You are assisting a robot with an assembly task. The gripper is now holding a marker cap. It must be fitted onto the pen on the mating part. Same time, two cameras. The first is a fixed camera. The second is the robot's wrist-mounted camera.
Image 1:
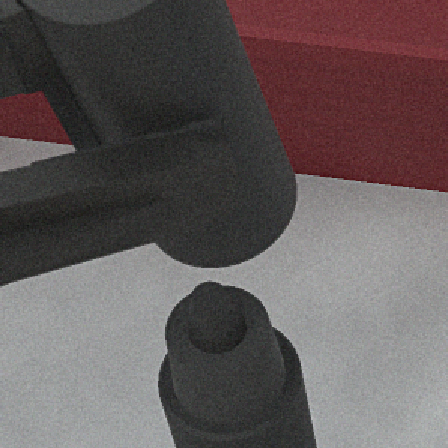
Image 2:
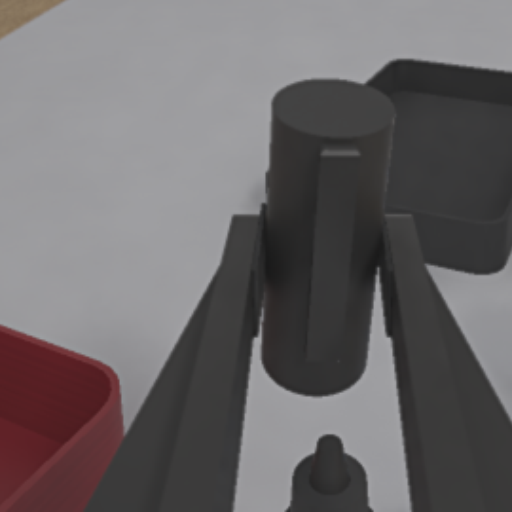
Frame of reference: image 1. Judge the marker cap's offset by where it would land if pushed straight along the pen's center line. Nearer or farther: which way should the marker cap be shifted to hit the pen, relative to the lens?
Nearer
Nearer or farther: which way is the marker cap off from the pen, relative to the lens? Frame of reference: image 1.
Farther
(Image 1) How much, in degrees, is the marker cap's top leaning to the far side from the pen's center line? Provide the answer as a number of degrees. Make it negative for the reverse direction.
-4
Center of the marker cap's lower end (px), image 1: [221, 200]
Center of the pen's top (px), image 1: [208, 296]
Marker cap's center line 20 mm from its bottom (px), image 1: [177, 109]
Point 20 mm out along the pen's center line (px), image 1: [184, 201]
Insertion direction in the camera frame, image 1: [0.02, 0.52, 0.86]
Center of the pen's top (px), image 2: [329, 443]
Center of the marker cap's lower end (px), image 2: [313, 356]
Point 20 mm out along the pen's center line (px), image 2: [330, 345]
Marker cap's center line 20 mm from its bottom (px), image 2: [321, 263]
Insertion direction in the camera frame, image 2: [0.00, 0.95, 0.31]
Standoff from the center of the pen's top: 14.8 mm
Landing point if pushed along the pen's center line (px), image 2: [314, 425]
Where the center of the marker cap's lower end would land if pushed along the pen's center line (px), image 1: [236, 270]
